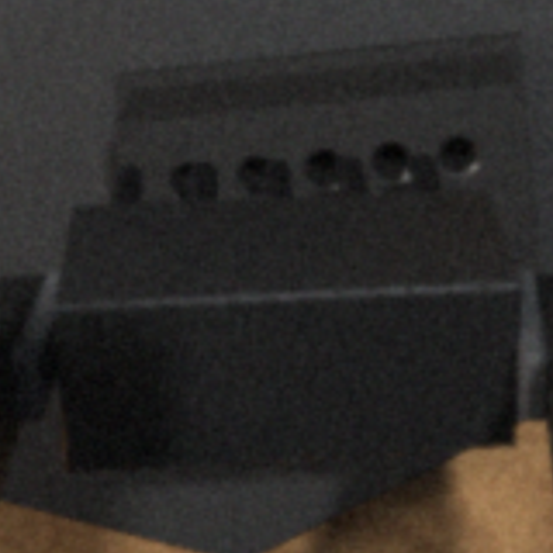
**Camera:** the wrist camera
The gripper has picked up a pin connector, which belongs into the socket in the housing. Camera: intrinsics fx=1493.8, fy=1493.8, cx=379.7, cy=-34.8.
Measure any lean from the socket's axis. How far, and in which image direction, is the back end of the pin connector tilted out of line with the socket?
5.7° to the right
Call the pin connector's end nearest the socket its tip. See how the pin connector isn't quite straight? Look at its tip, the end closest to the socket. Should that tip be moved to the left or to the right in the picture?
Right
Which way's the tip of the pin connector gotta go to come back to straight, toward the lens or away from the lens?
Away
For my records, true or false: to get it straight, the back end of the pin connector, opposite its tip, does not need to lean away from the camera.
True
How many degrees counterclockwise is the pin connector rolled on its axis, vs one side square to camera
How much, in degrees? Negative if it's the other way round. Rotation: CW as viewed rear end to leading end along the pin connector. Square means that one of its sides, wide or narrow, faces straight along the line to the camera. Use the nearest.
-4.1
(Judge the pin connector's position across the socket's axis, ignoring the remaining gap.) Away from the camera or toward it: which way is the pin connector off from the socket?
toward
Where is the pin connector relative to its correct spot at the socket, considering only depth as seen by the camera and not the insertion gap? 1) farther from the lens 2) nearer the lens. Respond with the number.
2
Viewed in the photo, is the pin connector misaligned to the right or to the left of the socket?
Left
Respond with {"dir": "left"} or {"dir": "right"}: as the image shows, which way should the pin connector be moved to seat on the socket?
{"dir": "right"}
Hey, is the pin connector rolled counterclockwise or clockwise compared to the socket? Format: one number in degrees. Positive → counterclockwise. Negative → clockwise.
-5.7
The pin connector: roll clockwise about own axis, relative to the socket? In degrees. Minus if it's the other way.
+5.7
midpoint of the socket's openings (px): [327, 202]
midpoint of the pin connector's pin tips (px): [277, 204]
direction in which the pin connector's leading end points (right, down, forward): [-0.11, -0.30, 0.95]
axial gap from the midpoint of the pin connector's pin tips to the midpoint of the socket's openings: 11.9 mm
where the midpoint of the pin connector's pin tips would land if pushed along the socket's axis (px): [281, 171]
